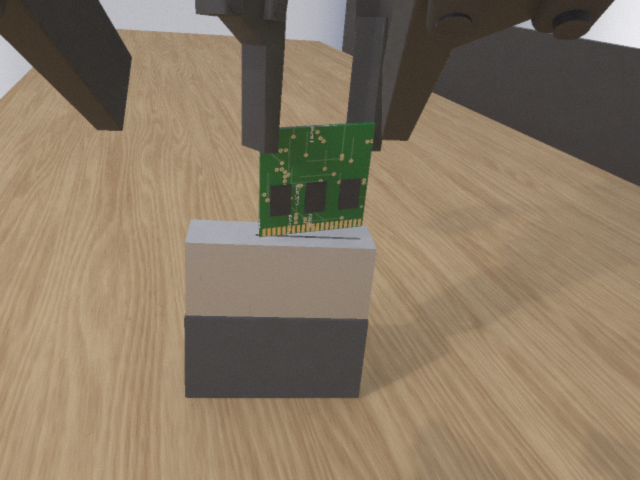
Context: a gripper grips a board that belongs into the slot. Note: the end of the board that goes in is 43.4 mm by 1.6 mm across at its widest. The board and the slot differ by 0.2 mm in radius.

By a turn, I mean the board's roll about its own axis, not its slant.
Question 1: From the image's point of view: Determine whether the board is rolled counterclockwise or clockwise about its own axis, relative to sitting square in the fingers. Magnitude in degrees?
15.5° clockwise
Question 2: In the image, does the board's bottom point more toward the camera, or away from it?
away
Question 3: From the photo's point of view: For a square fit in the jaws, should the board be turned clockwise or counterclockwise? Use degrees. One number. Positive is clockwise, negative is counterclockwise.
-15.5
